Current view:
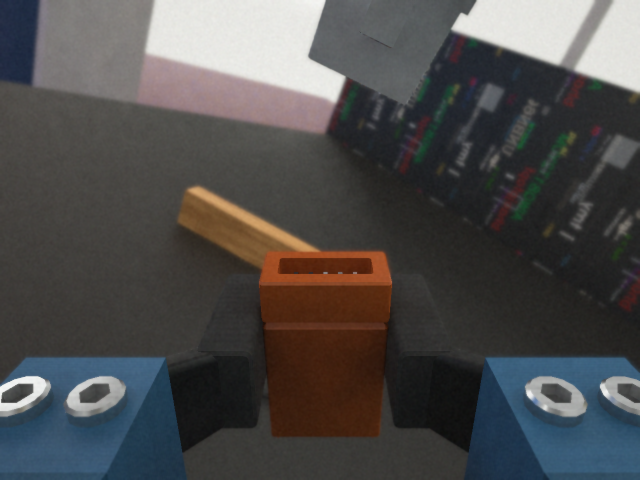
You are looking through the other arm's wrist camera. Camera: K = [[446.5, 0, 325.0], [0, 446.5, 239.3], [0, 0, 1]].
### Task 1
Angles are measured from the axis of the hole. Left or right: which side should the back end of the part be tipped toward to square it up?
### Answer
Left
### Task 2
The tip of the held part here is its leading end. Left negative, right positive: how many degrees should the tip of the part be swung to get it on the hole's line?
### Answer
18.5°
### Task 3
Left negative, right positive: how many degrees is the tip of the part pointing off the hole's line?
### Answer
-18.5°
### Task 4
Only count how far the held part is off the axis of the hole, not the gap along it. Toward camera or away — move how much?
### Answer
3.8 mm toward the camera.
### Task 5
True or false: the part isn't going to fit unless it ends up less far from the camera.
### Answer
True
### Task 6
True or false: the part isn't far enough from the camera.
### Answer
False
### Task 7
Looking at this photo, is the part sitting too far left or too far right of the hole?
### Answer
It's sitting too far right.
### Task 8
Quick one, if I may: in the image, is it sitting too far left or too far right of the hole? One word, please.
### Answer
right
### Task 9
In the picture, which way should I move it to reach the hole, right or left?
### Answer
left
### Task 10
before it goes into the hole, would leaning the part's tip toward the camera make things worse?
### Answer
no
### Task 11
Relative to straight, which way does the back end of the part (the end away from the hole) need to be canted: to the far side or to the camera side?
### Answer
Far side
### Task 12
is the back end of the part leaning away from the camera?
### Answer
no
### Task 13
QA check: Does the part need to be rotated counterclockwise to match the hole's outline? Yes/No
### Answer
Yes
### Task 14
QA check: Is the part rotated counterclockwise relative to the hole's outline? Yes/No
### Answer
No
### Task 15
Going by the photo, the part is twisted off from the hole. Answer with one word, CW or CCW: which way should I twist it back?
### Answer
CCW
